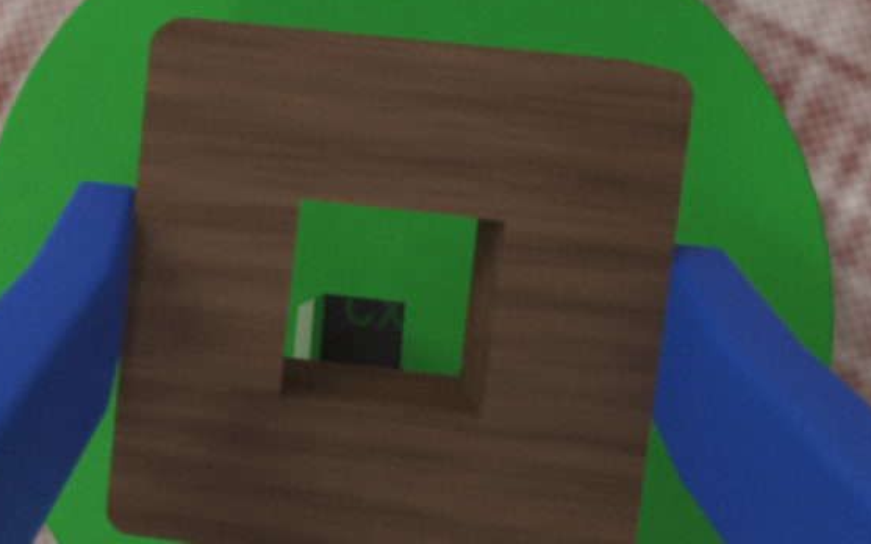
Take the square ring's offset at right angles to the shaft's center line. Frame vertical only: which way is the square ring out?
Toward the top

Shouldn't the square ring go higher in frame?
No

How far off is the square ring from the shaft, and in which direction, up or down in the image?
6.7 mm up

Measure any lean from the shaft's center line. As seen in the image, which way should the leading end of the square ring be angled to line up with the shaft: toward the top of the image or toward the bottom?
bottom

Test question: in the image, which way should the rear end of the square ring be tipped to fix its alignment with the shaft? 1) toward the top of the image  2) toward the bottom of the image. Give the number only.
1

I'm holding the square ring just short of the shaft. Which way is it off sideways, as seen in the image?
Right.

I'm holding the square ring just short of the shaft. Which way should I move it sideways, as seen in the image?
Left.

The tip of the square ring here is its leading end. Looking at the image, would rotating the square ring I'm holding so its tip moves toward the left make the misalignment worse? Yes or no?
No

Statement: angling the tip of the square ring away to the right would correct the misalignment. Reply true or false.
false
